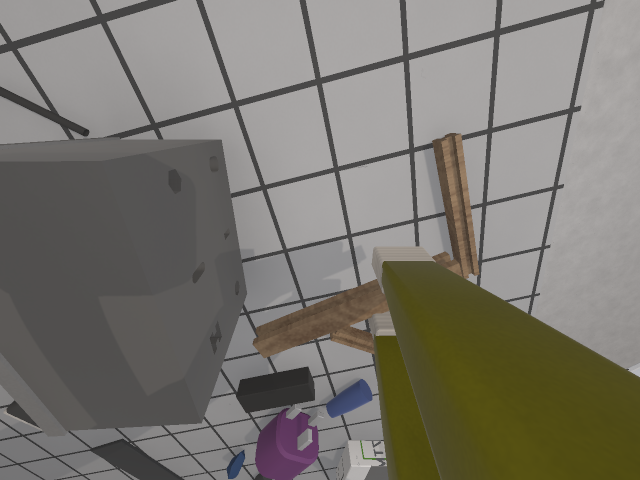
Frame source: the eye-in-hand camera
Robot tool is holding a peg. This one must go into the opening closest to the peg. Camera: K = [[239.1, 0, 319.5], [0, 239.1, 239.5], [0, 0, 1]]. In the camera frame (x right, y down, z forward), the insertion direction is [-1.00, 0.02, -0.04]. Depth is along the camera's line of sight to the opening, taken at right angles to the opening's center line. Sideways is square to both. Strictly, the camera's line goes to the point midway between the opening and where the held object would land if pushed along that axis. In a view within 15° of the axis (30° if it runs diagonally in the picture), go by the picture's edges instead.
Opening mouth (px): (216, 337)
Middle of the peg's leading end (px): (260, 342)
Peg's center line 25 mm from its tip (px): (313, 321)
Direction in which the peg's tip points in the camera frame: [-0.91, 0.40, 0.13]
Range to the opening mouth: 11.7 cm
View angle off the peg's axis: 62 degrees
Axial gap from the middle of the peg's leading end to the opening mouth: 18.3 mm
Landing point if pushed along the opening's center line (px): (216, 344)

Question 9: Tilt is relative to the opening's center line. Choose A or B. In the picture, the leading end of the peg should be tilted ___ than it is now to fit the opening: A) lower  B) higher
B

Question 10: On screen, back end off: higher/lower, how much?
Higher, 17°

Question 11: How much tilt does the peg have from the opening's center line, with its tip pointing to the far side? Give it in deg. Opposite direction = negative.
18

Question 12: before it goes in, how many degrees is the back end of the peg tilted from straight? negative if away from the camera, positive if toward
+18°
